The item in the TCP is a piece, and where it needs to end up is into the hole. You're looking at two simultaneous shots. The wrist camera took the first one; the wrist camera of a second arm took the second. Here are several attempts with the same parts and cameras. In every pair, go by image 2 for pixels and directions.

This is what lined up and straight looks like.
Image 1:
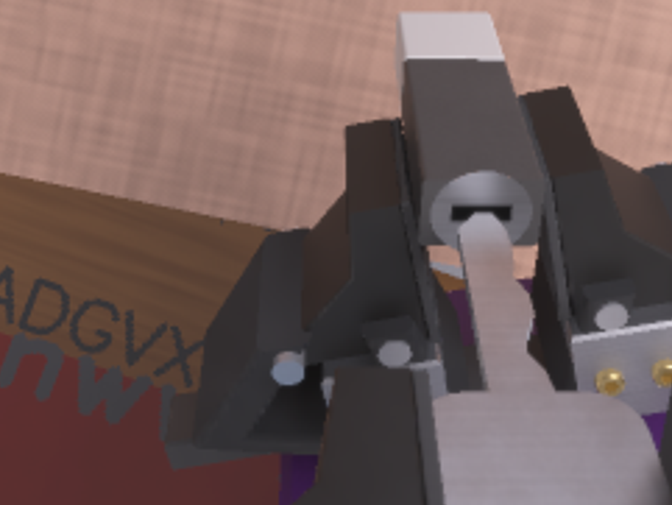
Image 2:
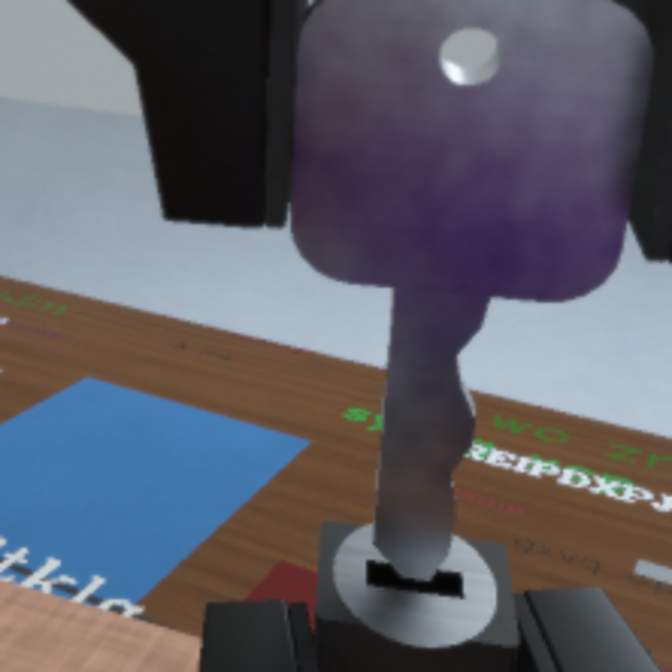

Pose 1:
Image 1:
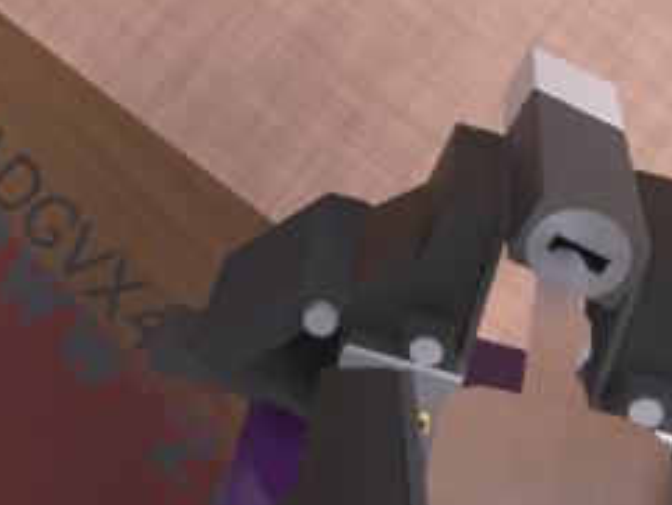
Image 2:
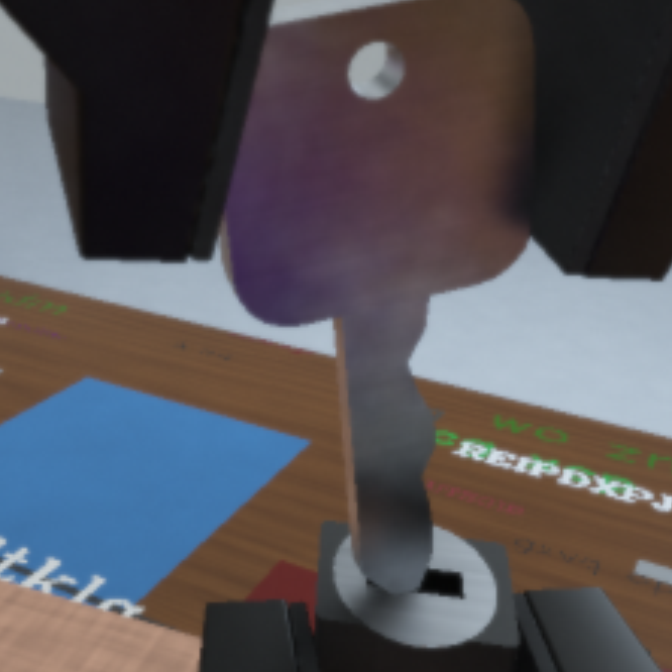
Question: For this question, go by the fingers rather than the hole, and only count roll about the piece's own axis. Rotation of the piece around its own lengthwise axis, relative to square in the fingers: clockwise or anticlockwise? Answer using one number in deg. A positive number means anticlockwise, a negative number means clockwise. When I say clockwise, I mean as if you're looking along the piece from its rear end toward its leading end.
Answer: -1
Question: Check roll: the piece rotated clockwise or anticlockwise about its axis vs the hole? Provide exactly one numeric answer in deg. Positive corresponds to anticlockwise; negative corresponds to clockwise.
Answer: 23
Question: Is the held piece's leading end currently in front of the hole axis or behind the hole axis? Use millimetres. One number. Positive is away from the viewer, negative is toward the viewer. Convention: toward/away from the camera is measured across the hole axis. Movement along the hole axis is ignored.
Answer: -1

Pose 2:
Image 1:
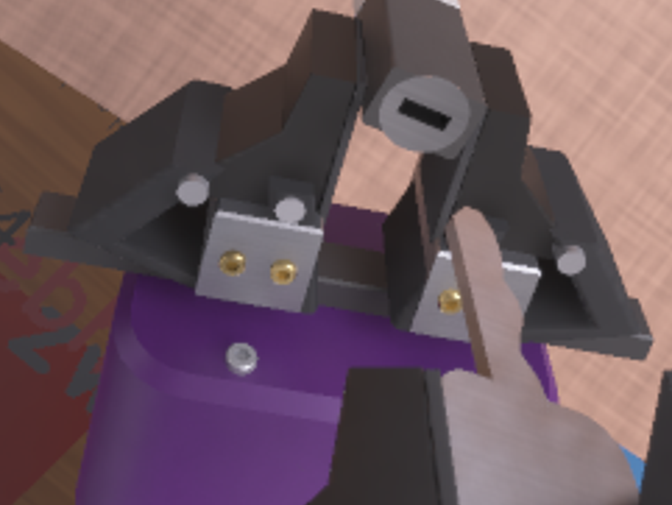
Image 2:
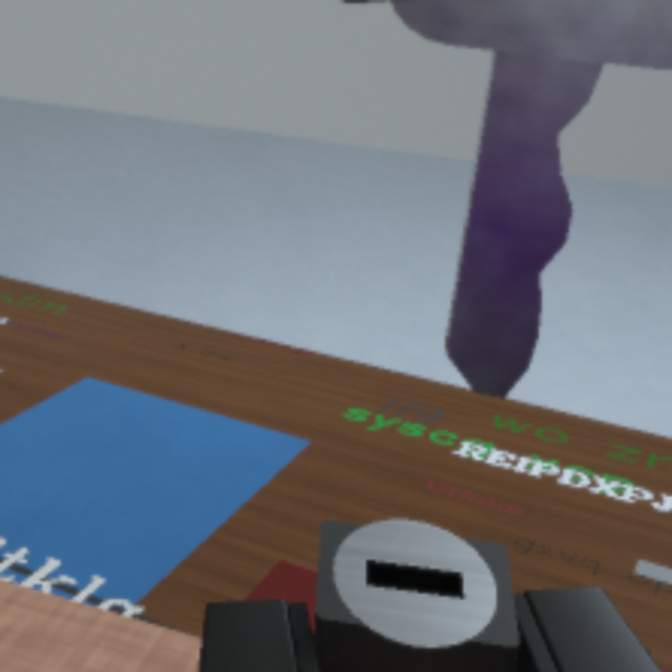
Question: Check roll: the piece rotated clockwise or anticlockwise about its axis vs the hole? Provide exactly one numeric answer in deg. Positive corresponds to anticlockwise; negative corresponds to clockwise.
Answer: -2

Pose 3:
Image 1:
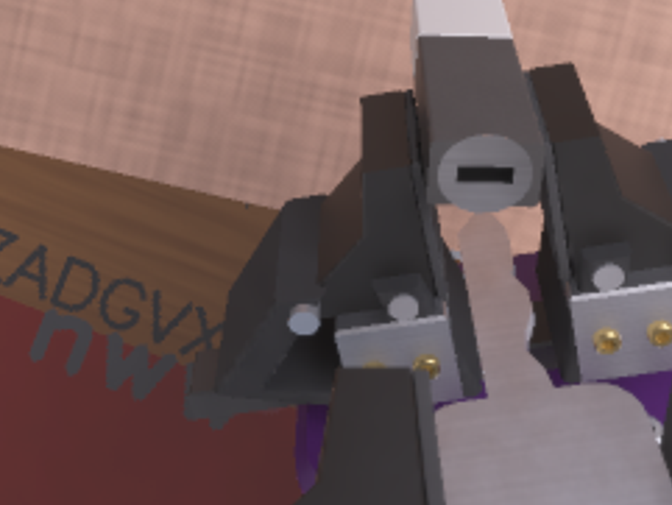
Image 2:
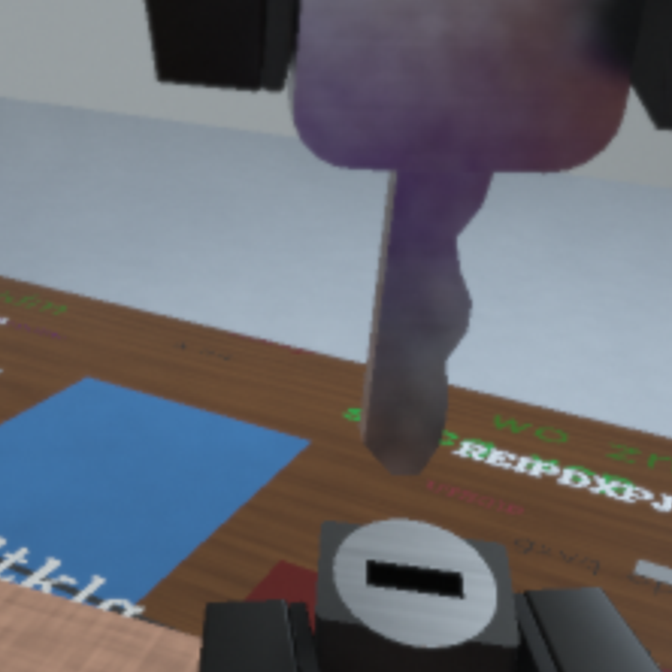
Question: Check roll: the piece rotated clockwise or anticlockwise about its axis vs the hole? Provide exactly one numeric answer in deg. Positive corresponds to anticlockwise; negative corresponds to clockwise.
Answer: 11
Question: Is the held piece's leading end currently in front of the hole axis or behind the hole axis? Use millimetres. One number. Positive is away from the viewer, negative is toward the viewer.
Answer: 1

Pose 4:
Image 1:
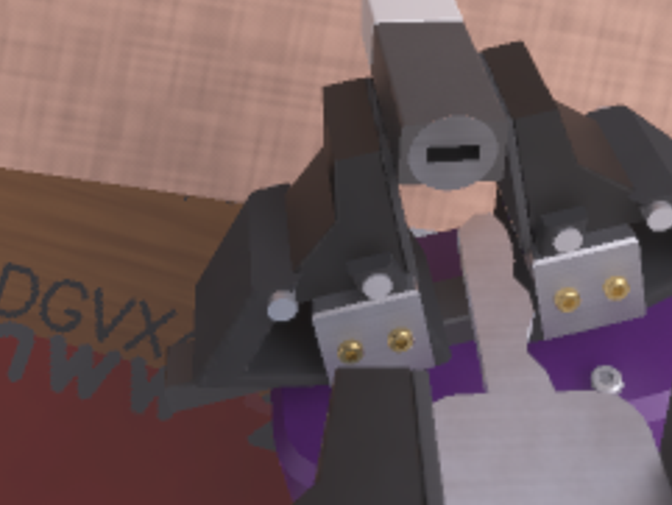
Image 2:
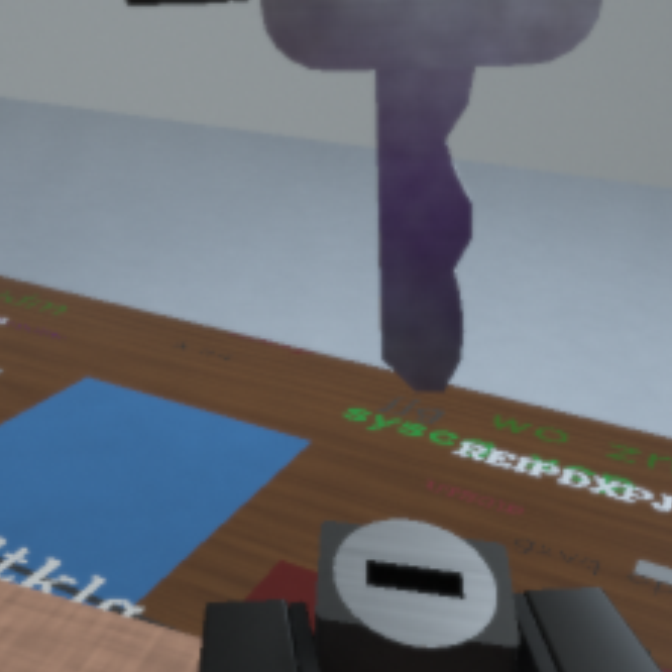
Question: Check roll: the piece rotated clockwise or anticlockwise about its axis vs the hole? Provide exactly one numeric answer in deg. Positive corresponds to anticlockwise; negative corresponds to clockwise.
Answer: 2
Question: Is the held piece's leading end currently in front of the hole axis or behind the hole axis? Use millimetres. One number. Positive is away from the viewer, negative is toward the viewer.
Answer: 3

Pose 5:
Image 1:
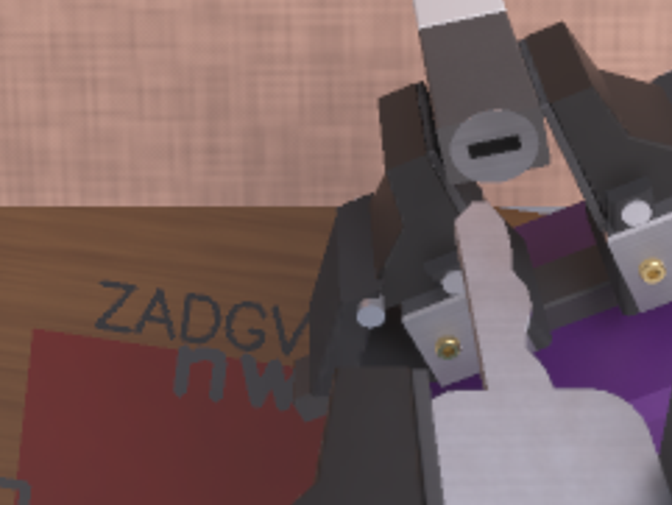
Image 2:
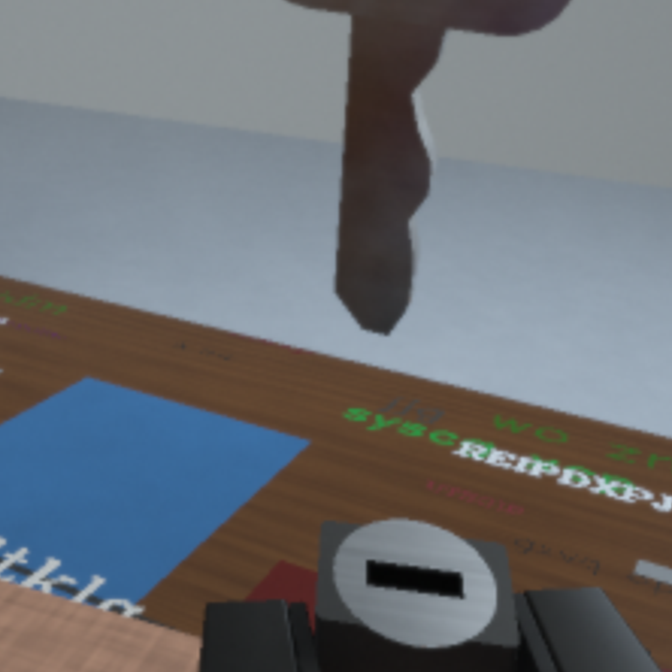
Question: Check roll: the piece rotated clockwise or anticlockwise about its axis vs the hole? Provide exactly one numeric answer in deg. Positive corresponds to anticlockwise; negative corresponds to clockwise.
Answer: -14
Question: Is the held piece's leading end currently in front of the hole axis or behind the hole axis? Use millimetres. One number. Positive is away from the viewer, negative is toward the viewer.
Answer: 6
